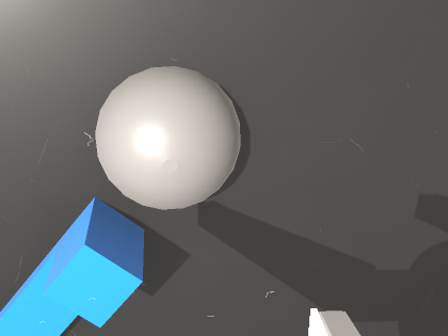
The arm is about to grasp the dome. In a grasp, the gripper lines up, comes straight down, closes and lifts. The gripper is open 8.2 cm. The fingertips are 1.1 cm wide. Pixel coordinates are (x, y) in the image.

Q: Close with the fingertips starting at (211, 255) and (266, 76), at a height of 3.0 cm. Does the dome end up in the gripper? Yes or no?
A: No
